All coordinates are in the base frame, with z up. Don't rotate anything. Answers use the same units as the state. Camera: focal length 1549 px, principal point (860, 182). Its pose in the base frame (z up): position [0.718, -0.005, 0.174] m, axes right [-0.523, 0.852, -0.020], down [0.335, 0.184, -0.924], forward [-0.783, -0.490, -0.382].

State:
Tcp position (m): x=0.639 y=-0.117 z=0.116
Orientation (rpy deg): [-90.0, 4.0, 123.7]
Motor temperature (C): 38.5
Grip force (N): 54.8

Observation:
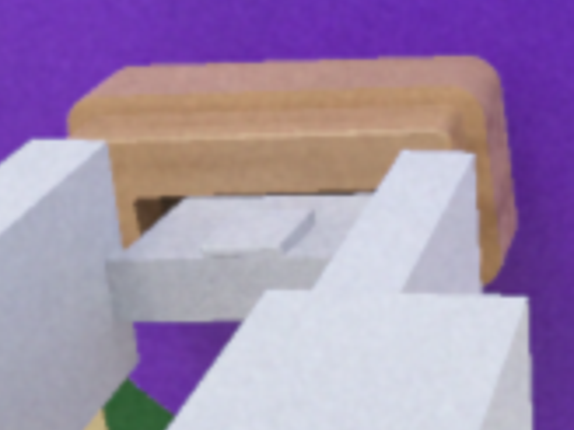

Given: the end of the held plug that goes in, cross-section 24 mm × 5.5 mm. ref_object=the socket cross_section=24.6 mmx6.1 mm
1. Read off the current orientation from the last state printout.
[-90.0, 4.0, 123.7]

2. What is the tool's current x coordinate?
0.639

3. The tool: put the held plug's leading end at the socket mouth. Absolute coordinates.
x=0.641 y=-0.122 z=0.115
